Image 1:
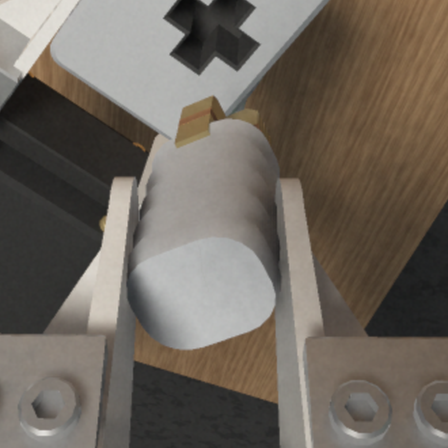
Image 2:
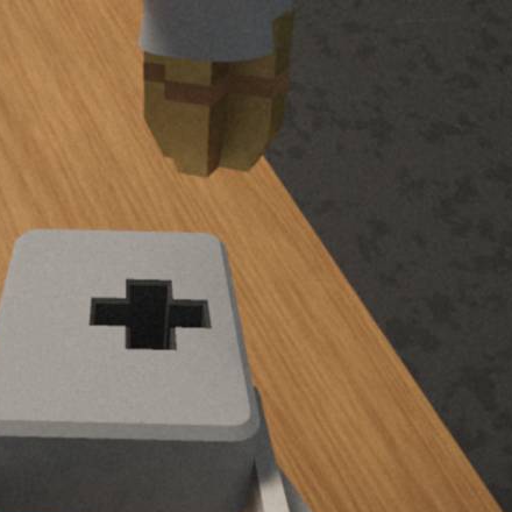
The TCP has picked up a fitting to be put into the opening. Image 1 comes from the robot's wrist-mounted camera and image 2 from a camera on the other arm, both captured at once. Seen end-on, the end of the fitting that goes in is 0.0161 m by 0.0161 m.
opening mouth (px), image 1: (212, 31)
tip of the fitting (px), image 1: (220, 130)
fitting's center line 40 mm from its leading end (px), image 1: (203, 266)
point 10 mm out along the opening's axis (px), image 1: (209, 52)
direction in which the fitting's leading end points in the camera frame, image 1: [0.07, -0.41, 0.91]
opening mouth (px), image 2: (149, 312)
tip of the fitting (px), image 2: (210, 159)
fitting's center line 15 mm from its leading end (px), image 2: (216, 36)
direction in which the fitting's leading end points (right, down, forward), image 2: [0.02, 0.83, 0.55]
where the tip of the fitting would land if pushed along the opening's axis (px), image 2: (194, 328)
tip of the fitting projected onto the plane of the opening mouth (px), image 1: (226, 65)

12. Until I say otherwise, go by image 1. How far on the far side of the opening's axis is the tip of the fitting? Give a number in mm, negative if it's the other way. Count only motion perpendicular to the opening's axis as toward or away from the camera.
6.6

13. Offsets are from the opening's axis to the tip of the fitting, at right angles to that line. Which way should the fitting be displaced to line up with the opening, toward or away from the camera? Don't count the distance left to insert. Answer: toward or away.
toward

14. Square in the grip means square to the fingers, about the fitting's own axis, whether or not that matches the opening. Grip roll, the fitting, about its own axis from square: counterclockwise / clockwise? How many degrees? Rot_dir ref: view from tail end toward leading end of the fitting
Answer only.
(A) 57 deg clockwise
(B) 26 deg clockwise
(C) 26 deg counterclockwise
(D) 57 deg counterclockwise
C

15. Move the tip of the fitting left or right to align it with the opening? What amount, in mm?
left, 3.5 mm

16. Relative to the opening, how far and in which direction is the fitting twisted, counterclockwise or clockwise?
It's twisted 27° clockwise.

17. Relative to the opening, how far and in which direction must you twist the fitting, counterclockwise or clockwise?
Twist it 27° counterclockwise.

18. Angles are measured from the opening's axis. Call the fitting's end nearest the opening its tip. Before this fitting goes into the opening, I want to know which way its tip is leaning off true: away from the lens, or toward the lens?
Away from the lens

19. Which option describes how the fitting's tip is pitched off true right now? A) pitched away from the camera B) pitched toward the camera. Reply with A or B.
A

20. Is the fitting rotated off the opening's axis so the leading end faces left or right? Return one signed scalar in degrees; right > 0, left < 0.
1

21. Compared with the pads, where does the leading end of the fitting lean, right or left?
right

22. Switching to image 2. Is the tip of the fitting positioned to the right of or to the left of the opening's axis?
right

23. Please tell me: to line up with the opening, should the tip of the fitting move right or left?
left
